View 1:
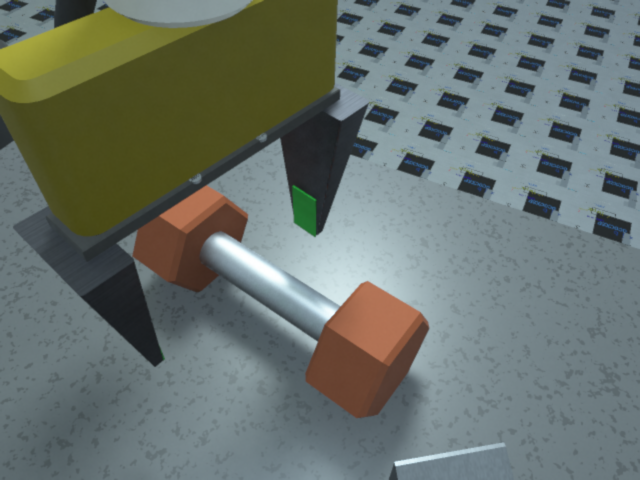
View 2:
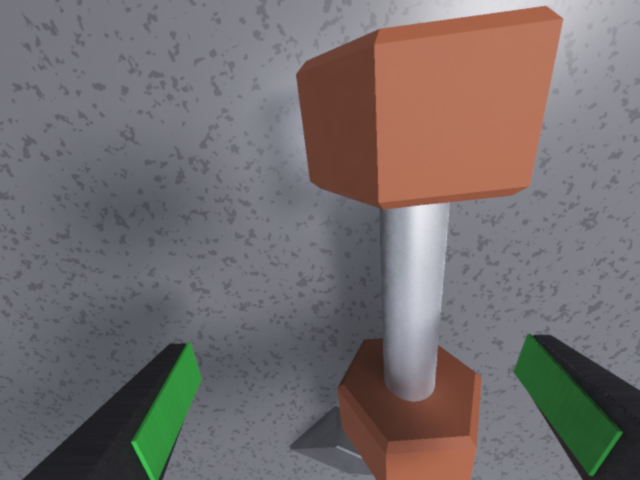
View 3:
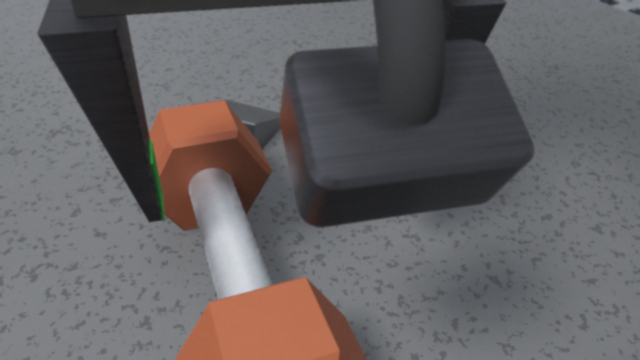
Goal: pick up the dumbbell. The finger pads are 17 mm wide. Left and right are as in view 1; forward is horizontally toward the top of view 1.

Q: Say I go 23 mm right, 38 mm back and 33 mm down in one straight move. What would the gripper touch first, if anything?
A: The dumbbell
